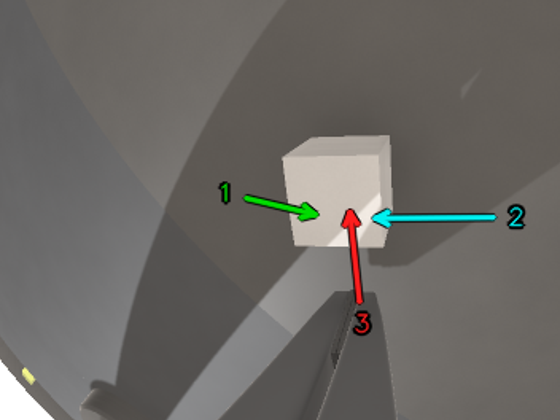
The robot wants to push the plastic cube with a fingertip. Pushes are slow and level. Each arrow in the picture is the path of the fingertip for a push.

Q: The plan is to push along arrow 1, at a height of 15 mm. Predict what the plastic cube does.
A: It slides, and turns counterclockwise by about 20° (seen from above).
